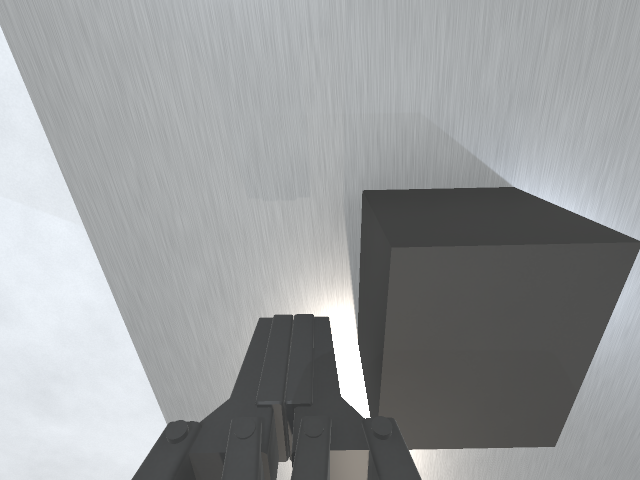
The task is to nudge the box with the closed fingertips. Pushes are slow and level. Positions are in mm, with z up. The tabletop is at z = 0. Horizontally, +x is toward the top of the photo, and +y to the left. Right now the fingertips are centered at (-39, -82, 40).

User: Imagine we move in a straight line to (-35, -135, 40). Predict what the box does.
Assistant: It slides along with almost no turn.

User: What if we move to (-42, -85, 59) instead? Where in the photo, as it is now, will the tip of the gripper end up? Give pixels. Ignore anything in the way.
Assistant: (300, 388)

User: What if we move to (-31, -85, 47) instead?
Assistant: (303, 336)

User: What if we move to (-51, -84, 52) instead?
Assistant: (301, 390)

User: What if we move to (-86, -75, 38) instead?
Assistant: (283, 422)

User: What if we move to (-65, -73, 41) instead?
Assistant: (275, 392)

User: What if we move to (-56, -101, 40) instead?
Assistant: (346, 372)
